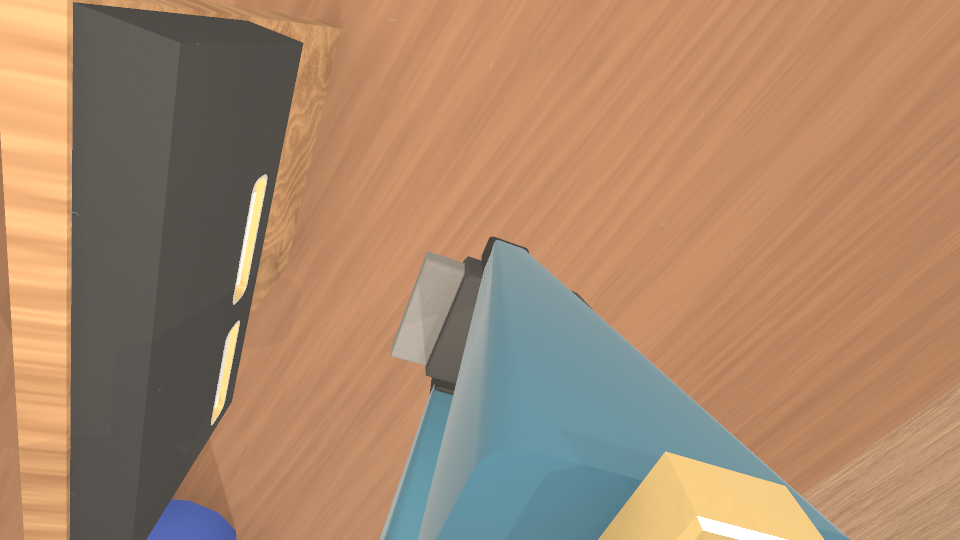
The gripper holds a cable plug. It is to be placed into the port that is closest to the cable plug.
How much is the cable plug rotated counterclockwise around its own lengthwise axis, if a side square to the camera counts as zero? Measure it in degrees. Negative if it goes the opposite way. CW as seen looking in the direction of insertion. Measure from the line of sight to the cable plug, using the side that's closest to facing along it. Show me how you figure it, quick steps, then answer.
Across its leading end, its midline runs from [390, 350] to [427, 253]
Square to the camera, that would run from [389, 363] to [426, 248]
So it's rolled about 31° counterclockwise
Answer: 31
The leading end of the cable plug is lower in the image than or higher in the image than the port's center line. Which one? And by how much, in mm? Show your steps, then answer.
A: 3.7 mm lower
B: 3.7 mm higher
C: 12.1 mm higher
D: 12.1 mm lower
Leading end at [408, 304], port at [249, 241]
Gap along the axis ≈ 42.1 mm
Pushed straight in, it lands at [250, 257]
Its miss has a component of 14.7 px down in the image
Scale that way ≈ 4.0 px/mm
Offset = 14.7 / 4.0 = 3.7 mm
Answer: A
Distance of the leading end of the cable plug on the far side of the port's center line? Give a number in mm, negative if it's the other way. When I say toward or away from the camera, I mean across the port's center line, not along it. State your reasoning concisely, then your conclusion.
Leading end at [408, 304], port at [249, 241]
Gap along the axis ≈ 42.1 mm
Pushed straight in, it lands at [250, 257]
Its miss has a component of 6.5 px away from the camera
Scale that way ≈ 1.1 px/mm
Offset = 6.5 / 1.1 = 5.9 mm
Answer: 5.9
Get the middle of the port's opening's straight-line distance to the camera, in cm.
12.6 cm
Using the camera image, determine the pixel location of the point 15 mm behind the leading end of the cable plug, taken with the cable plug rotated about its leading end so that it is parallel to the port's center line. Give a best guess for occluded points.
[459, 320]
